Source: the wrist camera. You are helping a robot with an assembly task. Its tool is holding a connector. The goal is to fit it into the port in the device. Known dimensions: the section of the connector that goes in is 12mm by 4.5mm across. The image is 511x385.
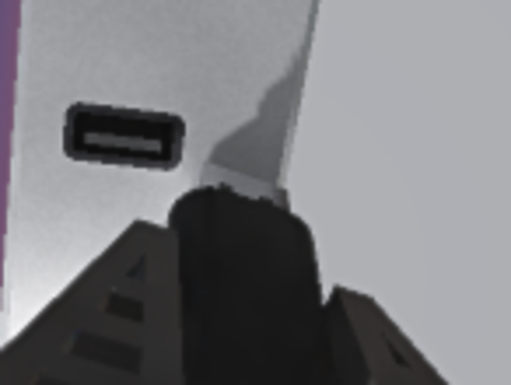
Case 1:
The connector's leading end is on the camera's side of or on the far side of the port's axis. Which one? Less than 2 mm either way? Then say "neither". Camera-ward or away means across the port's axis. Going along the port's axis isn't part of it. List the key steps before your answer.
Tip at (238, 189), port at (123, 137)
Gap along the axis ≈ 2.2 mm
Pushed straight in, it lands at (237, 183)
Its miss has a component of 60.2 px away from the camera
Scale that way ≈ 7.45 px/mm
Offset = 60.2 / 7.45 = 8.1 mm
=> far side

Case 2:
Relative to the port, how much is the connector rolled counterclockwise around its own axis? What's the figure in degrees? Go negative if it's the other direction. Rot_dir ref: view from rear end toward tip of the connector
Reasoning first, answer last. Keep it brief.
Across its tip, its midline runs from (194, 174) to (282, 204)
Matched to the port, that would run from (192, 182) to (285, 195)
So it's rolled about 12° clockwise
=> -12

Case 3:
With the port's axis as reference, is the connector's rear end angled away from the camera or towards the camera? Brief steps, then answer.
Tip at (238, 189)
30 mm back along its center line: (243, 315)
If it were straight, that would be at (266, 294)
The difference has a component of 19.4 px away from the camera
At about 8.73 px/mm, that's 19.4 / 8.73 = 2.2 mm
Its rear end leans asin(2.2 / 30) = 4° that way, so its tip points towards the camera
=> away

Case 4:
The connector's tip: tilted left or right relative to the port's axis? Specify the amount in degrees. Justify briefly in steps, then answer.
Tip at (238, 189)
30 mm back along its center line: (243, 315)
If it were straight, that would be at (266, 294)
The difference has a component of 25.3 px left
At about 9.83 px/mm, that's 25.3 / 9.83 = 2.6 mm
Its rear end leans asin(2.6 / 30) = 5° that way, so its tip points right
=> right, 5 degrees
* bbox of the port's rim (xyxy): [71, 110, 176, 162]
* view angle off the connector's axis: 25 degrees
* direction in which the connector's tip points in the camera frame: [0.01, -0.50, 0.86]
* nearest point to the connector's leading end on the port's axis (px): (123, 142)
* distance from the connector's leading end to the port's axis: 15.8 mm
